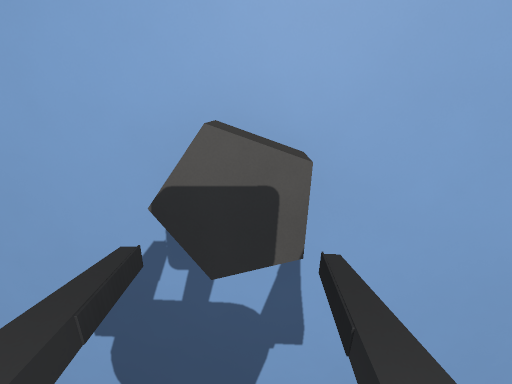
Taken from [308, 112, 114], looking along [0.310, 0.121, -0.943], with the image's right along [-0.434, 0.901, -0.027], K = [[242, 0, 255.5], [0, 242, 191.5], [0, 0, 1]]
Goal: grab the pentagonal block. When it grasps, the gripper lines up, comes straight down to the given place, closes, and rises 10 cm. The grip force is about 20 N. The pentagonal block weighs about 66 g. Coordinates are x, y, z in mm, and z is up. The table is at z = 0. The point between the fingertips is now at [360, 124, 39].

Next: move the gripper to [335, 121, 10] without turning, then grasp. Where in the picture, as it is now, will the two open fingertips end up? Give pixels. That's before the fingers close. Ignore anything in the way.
[182, 171] and [328, 176]

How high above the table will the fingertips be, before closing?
10 mm

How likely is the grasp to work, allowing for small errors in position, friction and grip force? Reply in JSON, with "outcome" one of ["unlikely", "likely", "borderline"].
{"outcome": "unlikely"}

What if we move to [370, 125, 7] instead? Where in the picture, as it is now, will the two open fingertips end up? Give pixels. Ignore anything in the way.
[167, 235] and [296, 239]
